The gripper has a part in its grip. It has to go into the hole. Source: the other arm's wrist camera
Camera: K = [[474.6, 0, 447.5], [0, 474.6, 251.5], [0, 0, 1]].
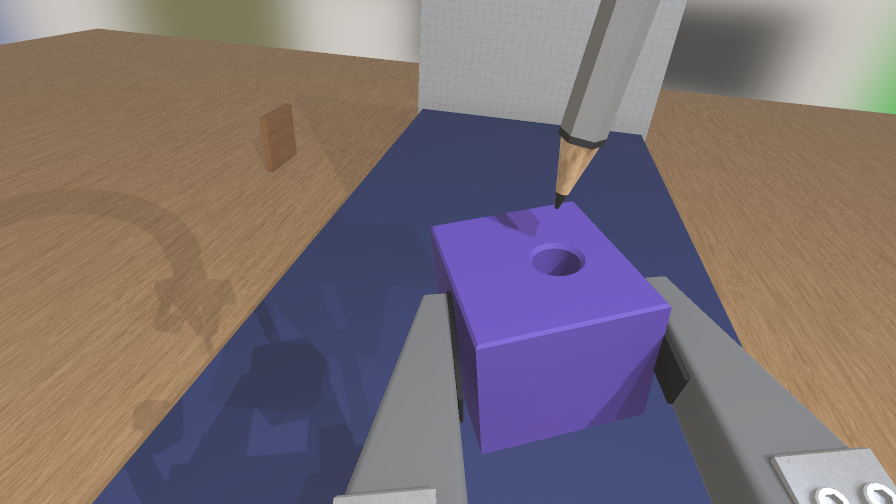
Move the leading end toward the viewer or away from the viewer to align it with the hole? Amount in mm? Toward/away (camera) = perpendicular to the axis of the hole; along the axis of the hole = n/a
Toward, 6 mm

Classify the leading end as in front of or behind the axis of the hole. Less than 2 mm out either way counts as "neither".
Behind

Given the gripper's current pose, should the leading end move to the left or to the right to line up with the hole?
Right

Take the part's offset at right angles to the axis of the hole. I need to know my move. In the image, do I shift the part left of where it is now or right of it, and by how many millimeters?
Right of it, 1 mm

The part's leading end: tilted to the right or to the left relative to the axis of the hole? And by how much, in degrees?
Left, 14°
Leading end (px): (556, 207)
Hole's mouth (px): (556, 258)
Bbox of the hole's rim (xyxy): [532, 245, 581, 273]
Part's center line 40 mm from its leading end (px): (620, 28)
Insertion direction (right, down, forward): [0.07, 0.82, 0.57]
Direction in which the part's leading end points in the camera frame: [-0.18, 0.81, 0.57]
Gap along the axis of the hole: 11 mm
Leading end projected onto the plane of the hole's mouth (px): (554, 245)
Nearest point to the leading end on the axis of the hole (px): (559, 220)
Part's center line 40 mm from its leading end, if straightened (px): (568, 25)
